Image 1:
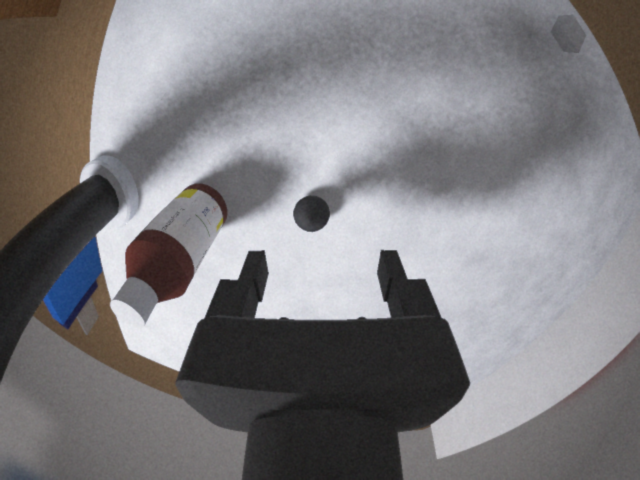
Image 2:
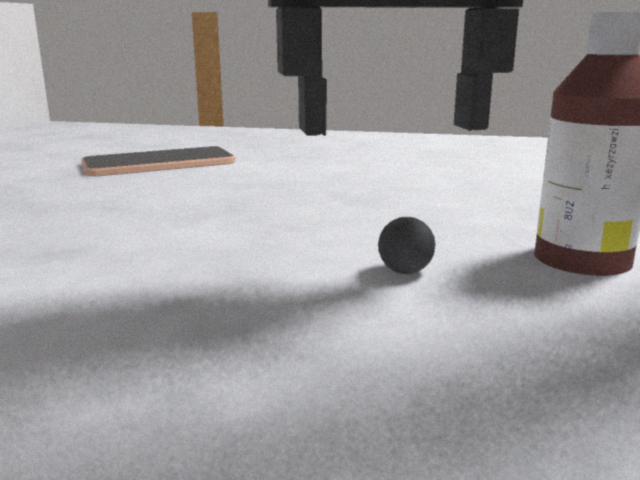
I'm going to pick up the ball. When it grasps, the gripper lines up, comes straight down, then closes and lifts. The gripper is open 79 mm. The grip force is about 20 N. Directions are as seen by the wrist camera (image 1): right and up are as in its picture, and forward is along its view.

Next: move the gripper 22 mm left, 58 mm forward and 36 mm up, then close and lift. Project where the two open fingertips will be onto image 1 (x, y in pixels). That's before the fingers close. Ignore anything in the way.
[257, 218] and [340, 217]

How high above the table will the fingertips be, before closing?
16 mm

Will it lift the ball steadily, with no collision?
Yes.

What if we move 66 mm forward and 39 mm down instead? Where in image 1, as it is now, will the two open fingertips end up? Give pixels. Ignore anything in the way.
[281, 295] and [362, 295]

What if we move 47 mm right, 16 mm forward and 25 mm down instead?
[332, 293] and [428, 289]
